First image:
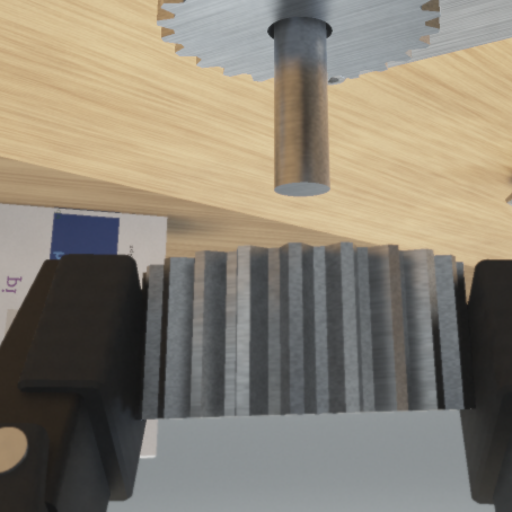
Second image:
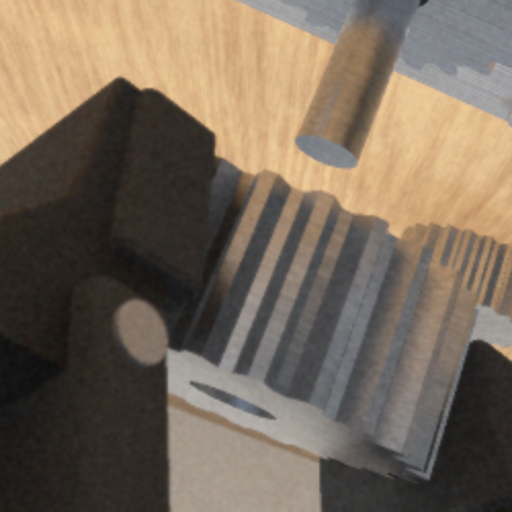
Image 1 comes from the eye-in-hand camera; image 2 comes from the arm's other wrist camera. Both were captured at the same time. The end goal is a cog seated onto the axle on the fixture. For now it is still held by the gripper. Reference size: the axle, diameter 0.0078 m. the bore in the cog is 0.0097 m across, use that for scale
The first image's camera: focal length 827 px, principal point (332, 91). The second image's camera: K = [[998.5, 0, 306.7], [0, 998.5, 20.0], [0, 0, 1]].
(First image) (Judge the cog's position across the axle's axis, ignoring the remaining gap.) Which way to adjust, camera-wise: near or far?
Far.

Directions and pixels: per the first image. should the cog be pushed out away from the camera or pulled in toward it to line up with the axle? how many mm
pushed out away from the camera, 0.7 mm

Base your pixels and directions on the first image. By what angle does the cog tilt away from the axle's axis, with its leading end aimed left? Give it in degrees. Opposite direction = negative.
0
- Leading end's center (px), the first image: (304, 273)
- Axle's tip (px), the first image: (302, 189)
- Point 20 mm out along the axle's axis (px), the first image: (304, 340)
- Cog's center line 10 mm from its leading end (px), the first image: (306, 352)
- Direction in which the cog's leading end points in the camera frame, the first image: [-0.03, -0.93, 0.36]
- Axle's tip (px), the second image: (326, 152)
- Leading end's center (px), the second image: (294, 244)
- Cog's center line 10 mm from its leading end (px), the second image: (260, 331)
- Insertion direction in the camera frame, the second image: [0.36, -0.81, 0.46]
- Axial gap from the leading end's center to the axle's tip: 11.5 mm
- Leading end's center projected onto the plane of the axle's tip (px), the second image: (331, 152)
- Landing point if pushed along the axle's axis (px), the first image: (303, 188)
